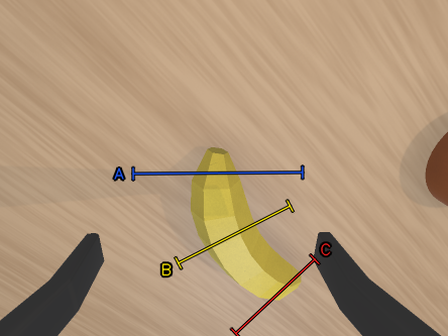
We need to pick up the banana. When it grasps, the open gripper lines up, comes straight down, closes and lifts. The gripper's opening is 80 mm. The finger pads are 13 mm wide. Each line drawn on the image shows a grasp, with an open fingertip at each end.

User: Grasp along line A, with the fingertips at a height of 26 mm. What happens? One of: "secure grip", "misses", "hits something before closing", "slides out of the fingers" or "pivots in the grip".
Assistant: misses
